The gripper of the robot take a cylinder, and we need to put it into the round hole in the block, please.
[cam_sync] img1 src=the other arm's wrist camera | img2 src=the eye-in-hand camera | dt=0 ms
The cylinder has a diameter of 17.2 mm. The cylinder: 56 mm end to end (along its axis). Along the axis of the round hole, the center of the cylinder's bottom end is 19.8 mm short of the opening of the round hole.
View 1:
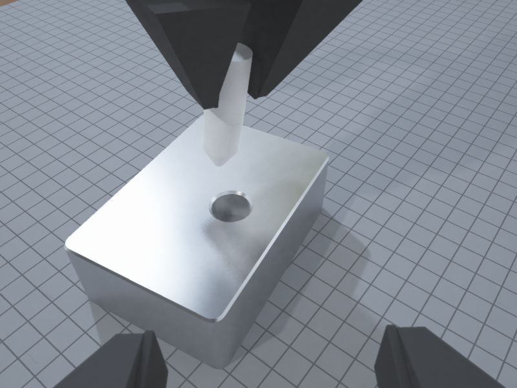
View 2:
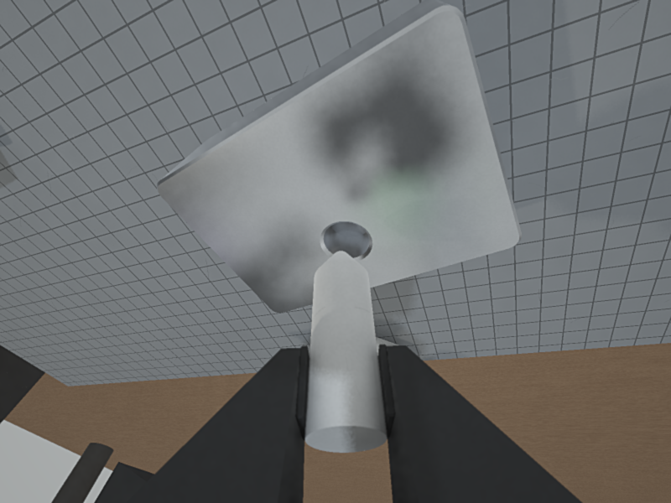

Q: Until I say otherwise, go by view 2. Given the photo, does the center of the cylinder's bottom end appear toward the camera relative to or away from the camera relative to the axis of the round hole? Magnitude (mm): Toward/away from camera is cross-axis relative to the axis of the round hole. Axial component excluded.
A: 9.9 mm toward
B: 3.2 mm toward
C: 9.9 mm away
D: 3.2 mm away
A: A
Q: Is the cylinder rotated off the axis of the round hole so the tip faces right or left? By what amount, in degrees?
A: 8.3° left
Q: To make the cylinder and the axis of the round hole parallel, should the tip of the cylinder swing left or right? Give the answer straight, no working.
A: Right
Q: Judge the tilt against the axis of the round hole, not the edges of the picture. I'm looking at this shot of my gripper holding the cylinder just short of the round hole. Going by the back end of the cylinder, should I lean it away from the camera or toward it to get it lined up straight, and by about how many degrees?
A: Toward the camera, 1.7°
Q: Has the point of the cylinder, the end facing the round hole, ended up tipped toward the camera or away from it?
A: Toward the camera
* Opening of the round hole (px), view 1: (230, 205)
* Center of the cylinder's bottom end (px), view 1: (218, 163)
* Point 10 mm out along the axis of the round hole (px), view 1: (229, 190)
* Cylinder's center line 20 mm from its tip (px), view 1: (222, 127)
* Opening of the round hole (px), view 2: (346, 243)
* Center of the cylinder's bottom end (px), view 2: (340, 256)
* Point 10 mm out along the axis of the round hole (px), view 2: (343, 259)
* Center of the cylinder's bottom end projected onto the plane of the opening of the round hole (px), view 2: (346, 222)
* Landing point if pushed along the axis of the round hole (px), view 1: (221, 193)
